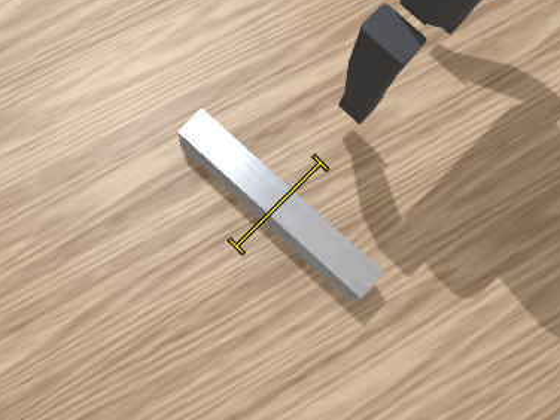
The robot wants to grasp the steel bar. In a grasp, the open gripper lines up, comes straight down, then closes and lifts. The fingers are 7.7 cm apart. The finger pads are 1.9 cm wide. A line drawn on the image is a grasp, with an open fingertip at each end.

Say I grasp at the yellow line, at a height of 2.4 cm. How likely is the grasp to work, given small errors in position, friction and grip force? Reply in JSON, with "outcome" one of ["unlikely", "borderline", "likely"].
{"outcome": "likely"}
